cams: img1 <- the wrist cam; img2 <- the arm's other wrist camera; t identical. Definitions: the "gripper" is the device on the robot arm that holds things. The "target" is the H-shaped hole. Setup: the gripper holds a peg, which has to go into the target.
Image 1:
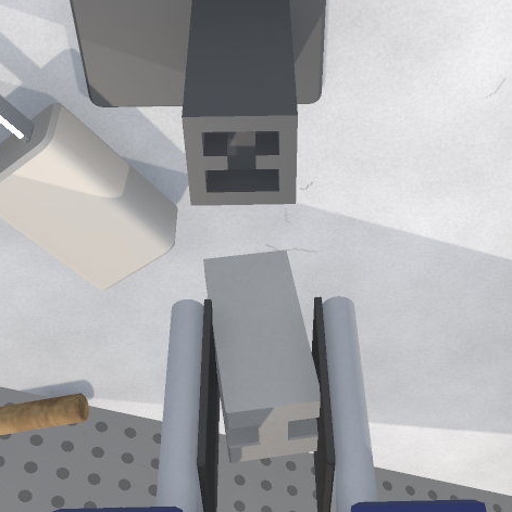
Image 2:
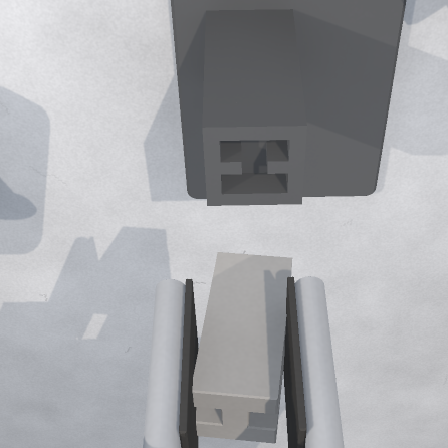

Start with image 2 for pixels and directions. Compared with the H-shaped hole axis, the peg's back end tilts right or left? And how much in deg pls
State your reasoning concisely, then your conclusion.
Tip at (255, 279)
20 mm back along its center line: (241, 371)
If it were straight, that would be at (258, 371)
The difference has a component of 16.8 px left
At about 6.25 px/mm, that's 16.8 / 6.25 = 2.7 mm
Its back end leans asin(2.7 / 20) = 8° that way, so its tip points right
So: left, 8°
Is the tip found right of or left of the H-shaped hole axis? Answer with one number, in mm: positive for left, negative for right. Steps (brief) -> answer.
Tip at (255, 279), H-shaped hole at (254, 167)
Gap along the axis ≈ 30.8 mm
Pushed straight in, it lands at (250, 168)
Its miss has a component of 3.8 px left
Scale that way ≈ 4.89 px/mm
Offset = 3.8 / 4.89 = 0.8 mm
So: 0.8
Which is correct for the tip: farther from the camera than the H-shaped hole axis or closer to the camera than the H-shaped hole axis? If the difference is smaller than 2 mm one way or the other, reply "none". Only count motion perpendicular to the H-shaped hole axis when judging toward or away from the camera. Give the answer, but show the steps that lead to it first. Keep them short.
Image 2: tip at (255, 279), H-shaped hole at (254, 167)
Image 1: tip at (246, 282), H-shaped hole at (241, 162)
Let g be the gap along the axis, d the offset away from image 2's camera, and s the offset to the right in image 2
s ≈ -0.8 mm
In image 2 it looks 19.5 mm out along the axis: 0.63 g + 0.77 d = 19.5
In image 1 it looks 18.8 mm out along the axis: 0.61 g - 0.79 d + 0.05 s = 18.8
Solving: g = 30.9 mm, d = 0.0 mm
So: none
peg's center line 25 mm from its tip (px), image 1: (270, 409)
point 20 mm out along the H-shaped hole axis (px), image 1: (241, 236)
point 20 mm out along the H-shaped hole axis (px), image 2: (257, 236)
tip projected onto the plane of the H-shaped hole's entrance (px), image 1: (245, 162)
